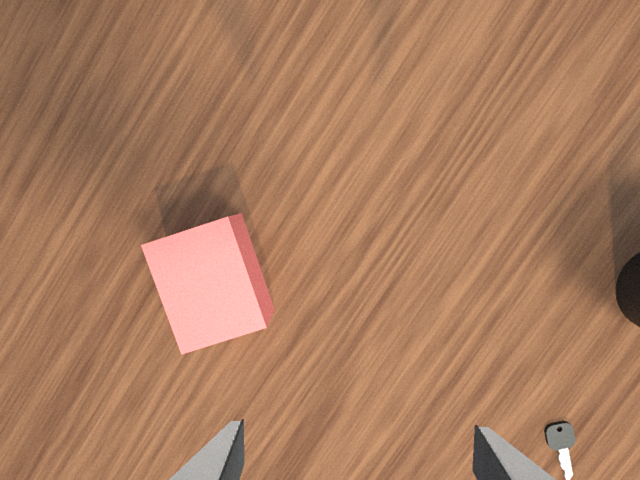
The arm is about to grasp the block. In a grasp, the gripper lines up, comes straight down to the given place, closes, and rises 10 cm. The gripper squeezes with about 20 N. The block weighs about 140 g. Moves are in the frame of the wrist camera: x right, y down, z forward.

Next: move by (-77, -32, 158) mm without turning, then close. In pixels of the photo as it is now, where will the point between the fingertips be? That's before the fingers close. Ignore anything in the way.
(220, 285)

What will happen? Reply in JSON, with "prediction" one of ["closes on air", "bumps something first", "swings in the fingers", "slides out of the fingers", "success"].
{"prediction": "success"}

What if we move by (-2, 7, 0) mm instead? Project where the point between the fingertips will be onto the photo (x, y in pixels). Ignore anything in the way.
(352, 466)

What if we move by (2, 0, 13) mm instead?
(359, 427)

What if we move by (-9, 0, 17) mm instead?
(328, 421)

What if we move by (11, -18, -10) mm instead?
(399, 397)

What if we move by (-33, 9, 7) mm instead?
(254, 463)

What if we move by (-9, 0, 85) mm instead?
(324, 365)

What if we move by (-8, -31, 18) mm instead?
(331, 330)
